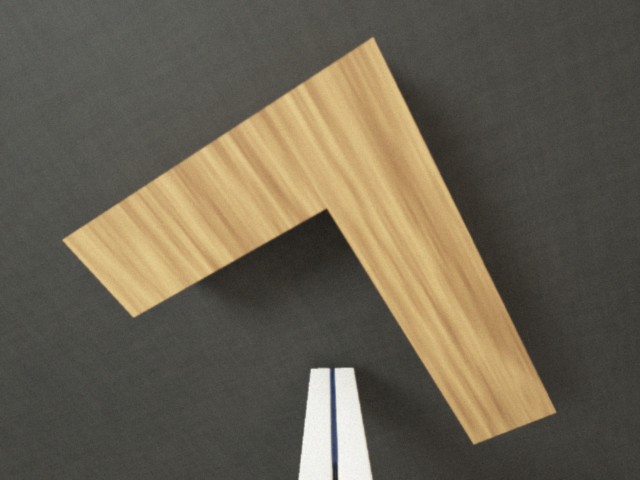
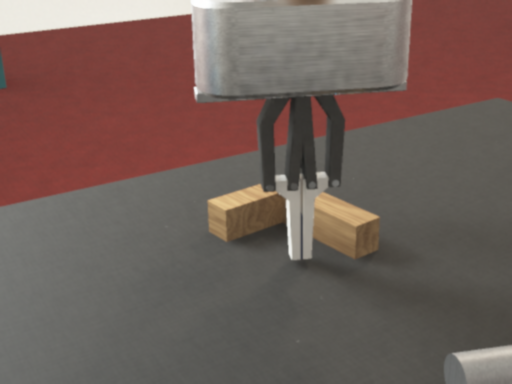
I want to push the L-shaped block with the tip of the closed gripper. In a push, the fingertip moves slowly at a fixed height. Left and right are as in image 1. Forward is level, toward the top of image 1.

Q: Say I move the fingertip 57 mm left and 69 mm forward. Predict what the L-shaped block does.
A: It slides, and turns clockwise by about 30° (seen from above).
